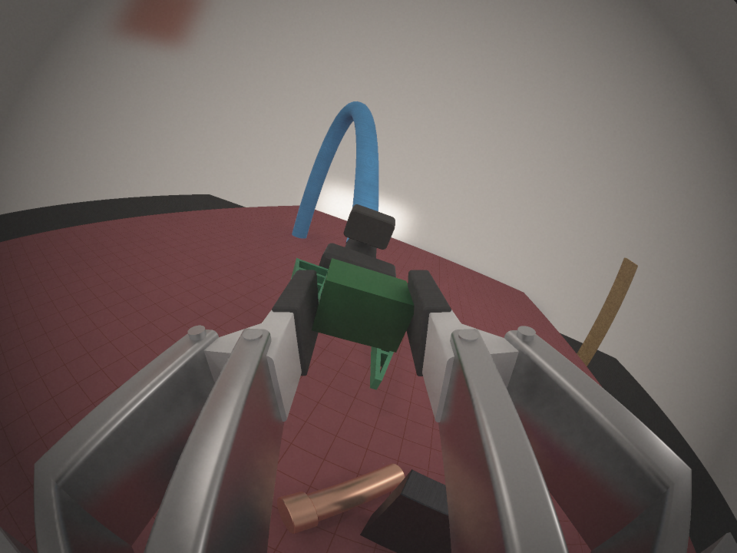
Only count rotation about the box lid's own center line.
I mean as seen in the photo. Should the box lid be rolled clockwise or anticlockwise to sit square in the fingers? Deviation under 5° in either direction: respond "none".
anticlockwise
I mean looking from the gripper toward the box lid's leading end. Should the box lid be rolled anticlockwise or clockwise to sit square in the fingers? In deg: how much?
anticlockwise, 18°
